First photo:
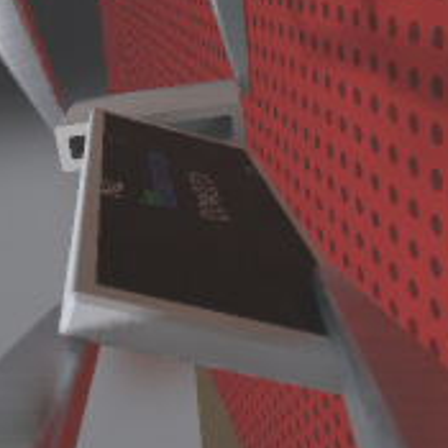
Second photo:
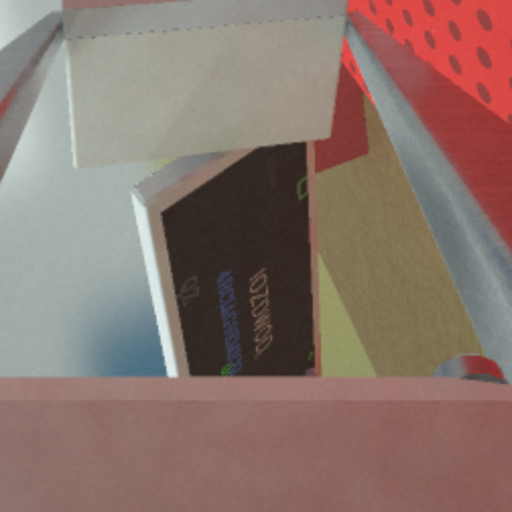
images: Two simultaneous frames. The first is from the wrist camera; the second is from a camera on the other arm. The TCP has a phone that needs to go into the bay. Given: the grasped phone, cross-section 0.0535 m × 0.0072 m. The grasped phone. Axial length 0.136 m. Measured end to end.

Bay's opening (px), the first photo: (151, 137)
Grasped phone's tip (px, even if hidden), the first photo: (171, 138)
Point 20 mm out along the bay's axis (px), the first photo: (146, 154)
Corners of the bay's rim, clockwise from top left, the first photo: (67, 137), (231, 114), (234, 137), (71, 160)
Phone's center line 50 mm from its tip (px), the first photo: (185, 184)
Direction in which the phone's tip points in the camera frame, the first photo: [-0.13, -0.24, 0.96]
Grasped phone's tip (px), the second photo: (227, 136)
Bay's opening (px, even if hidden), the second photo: (202, 129)
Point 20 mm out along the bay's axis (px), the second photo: (200, 189)
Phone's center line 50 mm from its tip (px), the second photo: (242, 270)
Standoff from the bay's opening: 3.5 mm
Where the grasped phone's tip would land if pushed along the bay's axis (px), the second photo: (228, 125)
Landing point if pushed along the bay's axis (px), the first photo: (171, 135)

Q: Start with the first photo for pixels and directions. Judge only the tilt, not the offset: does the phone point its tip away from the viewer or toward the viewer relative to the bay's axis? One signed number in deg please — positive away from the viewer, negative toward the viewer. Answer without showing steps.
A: 3

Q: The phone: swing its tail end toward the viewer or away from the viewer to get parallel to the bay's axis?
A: Away

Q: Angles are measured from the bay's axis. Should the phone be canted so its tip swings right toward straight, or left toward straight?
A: Right

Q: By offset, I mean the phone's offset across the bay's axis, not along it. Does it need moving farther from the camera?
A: Yes.

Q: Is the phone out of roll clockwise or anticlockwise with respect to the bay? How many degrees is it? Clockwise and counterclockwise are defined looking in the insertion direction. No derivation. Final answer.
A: Clockwise, 25°

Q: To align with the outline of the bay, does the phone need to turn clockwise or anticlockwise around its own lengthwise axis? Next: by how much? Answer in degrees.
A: Anticlockwise, 25°

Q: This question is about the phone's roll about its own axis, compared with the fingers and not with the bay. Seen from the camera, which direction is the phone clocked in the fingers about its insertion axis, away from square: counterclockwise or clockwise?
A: clockwise

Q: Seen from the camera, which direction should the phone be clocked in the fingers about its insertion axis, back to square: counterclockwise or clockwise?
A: counterclockwise

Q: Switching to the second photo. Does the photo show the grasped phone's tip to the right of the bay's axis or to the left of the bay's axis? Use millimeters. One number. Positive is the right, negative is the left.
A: 6.5
